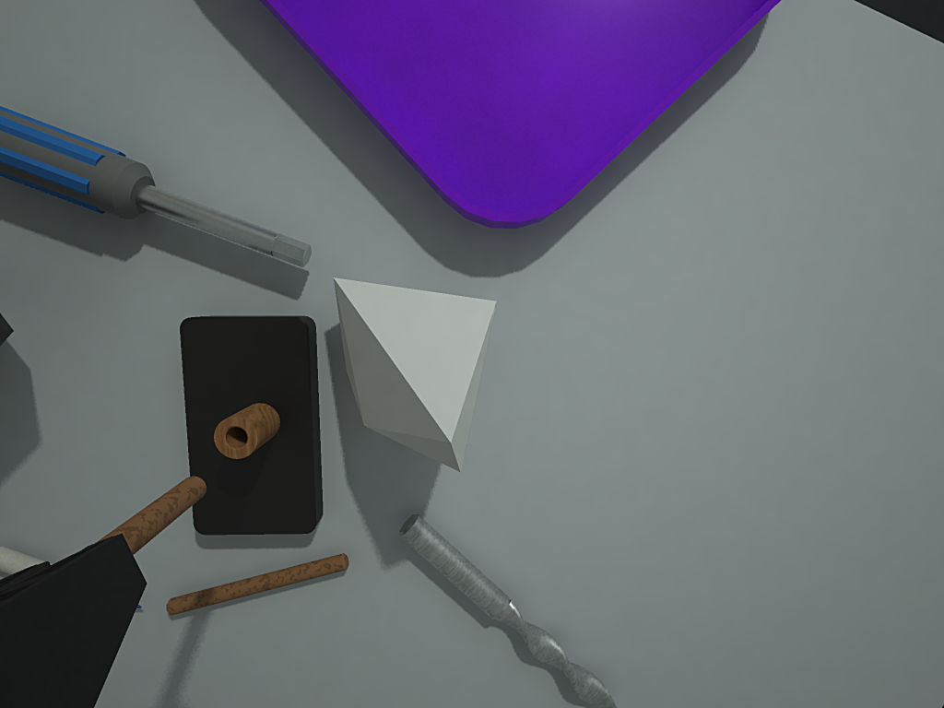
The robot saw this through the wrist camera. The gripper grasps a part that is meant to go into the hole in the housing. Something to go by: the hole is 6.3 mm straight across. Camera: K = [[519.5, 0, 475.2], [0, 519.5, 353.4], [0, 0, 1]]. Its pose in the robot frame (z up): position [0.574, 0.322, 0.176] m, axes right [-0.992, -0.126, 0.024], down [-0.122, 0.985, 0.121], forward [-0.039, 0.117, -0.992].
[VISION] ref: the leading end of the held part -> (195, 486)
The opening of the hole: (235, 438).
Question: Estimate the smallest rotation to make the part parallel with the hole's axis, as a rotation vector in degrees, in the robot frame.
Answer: [-2, 3, 0]
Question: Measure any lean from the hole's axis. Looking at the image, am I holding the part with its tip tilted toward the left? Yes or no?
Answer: Yes
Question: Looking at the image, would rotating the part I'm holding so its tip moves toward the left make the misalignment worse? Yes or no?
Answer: Yes
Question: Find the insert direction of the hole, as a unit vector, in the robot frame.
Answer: [0.00, 0.00, -1.00]
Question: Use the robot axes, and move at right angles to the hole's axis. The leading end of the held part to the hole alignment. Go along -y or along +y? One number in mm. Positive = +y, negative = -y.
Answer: -2.4
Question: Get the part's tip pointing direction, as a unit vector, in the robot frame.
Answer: [0.05, 0.03, -1.00]
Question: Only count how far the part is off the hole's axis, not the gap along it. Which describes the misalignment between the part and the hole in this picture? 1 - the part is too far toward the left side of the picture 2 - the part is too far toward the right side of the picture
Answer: 2
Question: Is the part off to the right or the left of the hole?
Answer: It's off to the right.
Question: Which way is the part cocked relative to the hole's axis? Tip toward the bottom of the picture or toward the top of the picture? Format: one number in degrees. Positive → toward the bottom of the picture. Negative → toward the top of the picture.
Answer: 1
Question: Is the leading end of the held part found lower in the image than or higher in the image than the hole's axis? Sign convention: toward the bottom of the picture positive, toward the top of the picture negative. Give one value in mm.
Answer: 2.9
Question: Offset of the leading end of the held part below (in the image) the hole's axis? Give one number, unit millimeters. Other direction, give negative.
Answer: 2.9
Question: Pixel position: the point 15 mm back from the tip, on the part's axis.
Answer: (161, 513)
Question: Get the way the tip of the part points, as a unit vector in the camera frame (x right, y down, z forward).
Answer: [-0.08, -0.10, 0.99]
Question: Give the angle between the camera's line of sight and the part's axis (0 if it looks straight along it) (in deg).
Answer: 30
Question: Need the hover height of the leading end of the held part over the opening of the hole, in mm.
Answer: 30.4
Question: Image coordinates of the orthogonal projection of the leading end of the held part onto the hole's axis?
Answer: (178, 475)
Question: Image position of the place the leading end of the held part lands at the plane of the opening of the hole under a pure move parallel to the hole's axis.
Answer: (248, 447)
